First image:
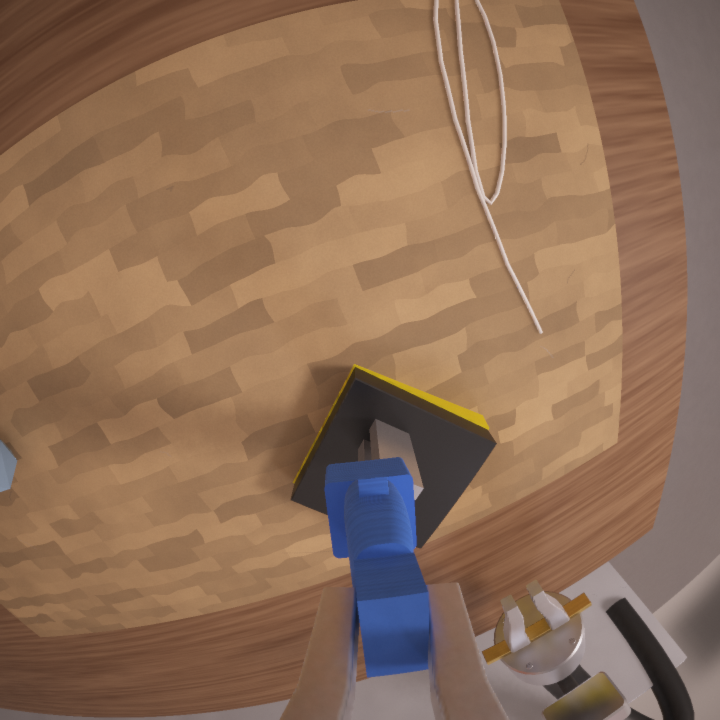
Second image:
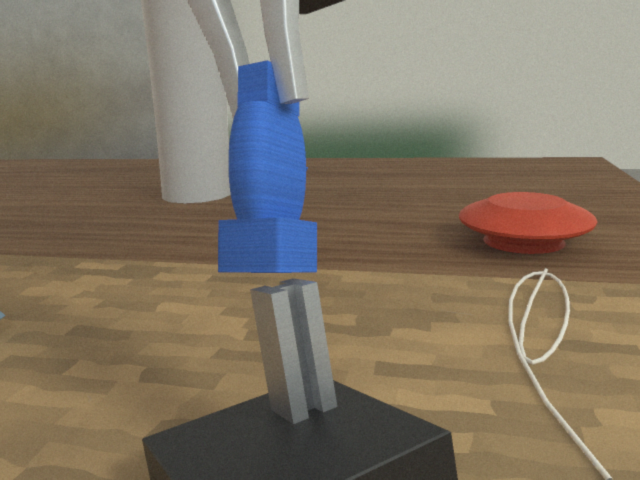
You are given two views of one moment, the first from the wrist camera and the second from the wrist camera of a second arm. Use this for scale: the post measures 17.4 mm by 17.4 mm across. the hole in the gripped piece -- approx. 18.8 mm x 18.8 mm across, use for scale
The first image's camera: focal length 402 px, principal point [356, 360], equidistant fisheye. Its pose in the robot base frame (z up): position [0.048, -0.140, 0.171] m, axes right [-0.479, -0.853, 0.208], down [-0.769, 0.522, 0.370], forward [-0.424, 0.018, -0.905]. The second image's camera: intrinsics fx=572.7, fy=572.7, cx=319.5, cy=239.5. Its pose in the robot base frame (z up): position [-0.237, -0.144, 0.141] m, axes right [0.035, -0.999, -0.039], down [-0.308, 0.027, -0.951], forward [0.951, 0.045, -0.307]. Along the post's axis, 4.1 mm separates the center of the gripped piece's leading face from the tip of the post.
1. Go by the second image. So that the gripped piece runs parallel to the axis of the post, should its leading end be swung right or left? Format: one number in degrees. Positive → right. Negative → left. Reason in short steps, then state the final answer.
Leading end at [268, 272]
50 mm back along its center line: [269, 133]
If it were straight, that would be at [244, 132]
The difference has a component of 24.5 px right
At about 2.83 px/mm, that's 24.5 / 2.83 = 8.7 mm
Its tail end leans asin(8.7 / 50) = 10° that way, so its leading end points left
So: 10

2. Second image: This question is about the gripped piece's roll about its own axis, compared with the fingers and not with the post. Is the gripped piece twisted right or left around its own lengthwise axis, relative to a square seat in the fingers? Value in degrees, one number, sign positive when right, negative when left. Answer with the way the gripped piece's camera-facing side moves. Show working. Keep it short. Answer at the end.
Across its leading end, its midline runs from [238, 272] to [300, 272]
Square in the fingers, that would run from [239, 272] to [299, 272]
So it's rolled about 2° right
So: 2

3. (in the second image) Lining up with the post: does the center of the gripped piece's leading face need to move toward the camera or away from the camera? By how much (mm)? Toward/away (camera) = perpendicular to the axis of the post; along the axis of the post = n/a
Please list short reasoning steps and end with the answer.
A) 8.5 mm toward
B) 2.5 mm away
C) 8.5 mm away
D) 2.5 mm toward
The second image: leading end at [268, 272], post at [282, 285]
The first image: leading end at [367, 496], post at [390, 497]
Let g be the gap along the axis, d the offset away from the second image's camera, and s the offset to the right in the second image
s ≈ -4.1 mm
In the second image it looks 5.6 mm out along the axis: 0.98 g + 0.18 d = 5.6
In the first image it looks -1.7 mm out along the axis: 0.59 g - 0.69 d - 0.41 s = -1.7
Solving: g = 4.2 mm, d = 8.5 mm
So: A

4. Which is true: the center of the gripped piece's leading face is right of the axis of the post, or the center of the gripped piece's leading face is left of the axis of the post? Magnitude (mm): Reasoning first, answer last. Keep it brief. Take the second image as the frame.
Leading end at [268, 272], post at [282, 285]
Gap along the axis ≈ 4.1 mm
Pushed straight on, it lands at [270, 283]
Its miss has a component of 11.8 px left
Scale that way ≈ 2.86 px/mm
Offset = 11.8 / 2.86 = 4.1 mm
So: left, 4.1 mm

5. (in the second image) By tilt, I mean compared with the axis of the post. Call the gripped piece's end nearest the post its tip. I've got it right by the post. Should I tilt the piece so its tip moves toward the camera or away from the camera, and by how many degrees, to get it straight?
Tip away from the camera, 8°

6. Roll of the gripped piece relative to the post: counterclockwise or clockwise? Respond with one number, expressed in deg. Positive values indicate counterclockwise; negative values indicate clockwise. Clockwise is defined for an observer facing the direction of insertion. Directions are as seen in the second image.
32

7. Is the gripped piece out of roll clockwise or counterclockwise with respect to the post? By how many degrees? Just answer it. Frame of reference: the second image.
counterclockwise, 32°

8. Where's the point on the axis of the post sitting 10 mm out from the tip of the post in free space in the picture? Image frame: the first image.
[393, 514]

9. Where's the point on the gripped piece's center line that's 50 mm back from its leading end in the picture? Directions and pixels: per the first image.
[383, 575]

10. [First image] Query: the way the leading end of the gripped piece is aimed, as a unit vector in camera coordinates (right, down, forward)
[-0.05, -0.06, 1.00]

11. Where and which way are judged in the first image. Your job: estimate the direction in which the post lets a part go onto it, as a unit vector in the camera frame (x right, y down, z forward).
[0.00, -0.28, 0.96]

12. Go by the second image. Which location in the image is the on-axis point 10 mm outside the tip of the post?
[278, 257]

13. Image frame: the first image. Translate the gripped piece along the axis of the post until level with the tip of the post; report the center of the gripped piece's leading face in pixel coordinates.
[367, 489]

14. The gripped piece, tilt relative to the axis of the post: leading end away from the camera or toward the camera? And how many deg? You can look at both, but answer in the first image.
away, 12°

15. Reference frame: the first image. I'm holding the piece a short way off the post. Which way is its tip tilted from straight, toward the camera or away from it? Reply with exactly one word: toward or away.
away
